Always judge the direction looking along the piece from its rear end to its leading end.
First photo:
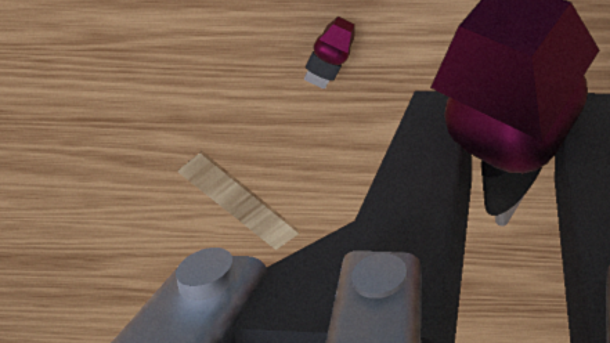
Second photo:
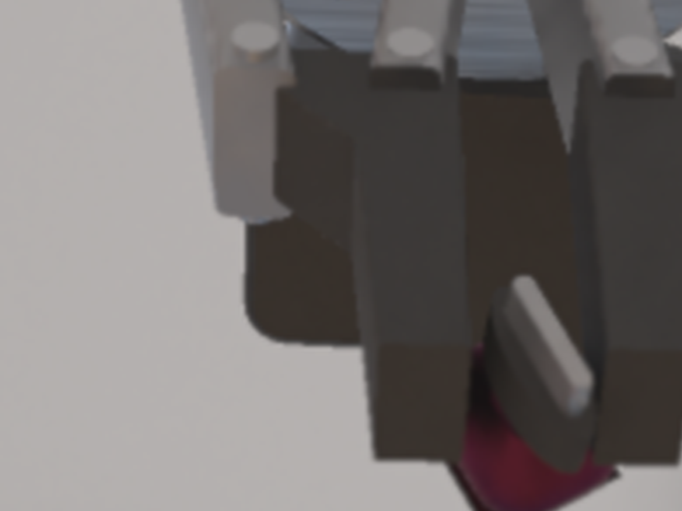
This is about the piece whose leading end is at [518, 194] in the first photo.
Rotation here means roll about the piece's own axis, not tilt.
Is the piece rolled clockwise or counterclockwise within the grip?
Clockwise
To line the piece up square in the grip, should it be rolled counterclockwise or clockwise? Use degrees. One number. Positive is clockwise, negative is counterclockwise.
-29
